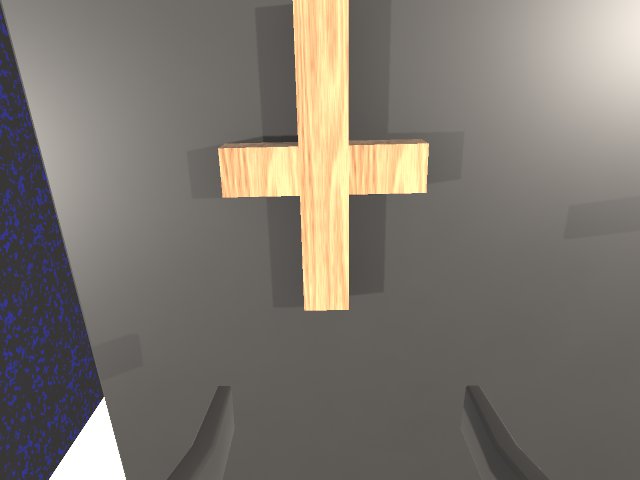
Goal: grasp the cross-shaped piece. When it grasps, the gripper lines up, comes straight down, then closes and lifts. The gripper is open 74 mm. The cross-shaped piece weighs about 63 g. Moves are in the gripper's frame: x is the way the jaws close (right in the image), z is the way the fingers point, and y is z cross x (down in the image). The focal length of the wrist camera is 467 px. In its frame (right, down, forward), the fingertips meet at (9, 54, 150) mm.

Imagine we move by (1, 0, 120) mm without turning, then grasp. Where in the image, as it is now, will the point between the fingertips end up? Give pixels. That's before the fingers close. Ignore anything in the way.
(336, 265)

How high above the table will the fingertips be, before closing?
9 mm

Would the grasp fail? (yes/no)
no

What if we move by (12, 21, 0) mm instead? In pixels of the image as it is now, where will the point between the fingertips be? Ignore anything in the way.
(382, 460)
